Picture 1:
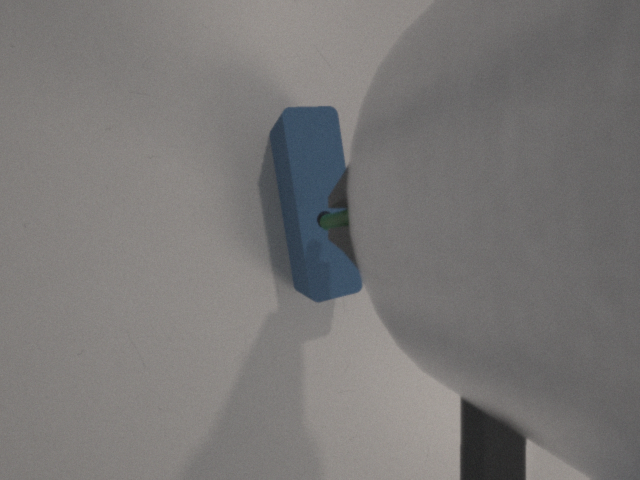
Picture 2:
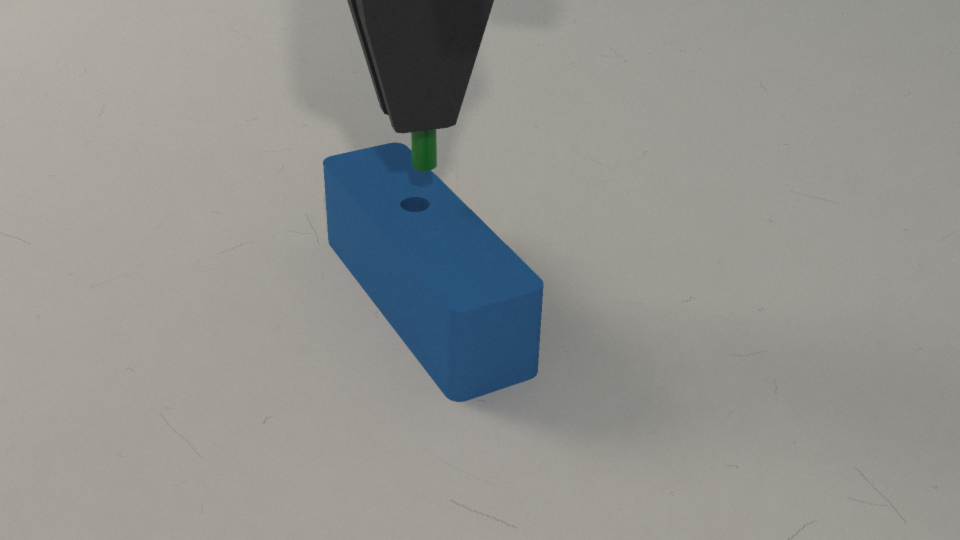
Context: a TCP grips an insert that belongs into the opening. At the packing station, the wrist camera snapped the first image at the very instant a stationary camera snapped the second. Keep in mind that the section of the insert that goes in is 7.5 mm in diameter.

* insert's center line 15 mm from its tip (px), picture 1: (341, 219)
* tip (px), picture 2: (424, 164)
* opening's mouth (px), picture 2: (415, 204)
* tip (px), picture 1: (327, 222)
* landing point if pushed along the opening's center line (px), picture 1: (318, 223)
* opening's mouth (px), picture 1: (325, 219)
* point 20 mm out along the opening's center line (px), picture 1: (341, 217)
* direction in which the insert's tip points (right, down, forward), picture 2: [-0.01, 0.80, 0.60]
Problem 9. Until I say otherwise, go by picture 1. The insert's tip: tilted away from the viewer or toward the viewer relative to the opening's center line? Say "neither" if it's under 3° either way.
neither
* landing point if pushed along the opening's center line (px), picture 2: (424, 199)
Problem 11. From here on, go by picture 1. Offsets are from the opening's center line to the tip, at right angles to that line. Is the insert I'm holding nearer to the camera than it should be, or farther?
It's nearer than it should be.
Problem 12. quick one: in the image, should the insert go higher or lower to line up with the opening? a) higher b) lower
a
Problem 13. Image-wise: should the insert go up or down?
Up
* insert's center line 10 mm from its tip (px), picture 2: (423, 135)
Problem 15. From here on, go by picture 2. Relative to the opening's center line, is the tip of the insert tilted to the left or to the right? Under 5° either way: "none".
none
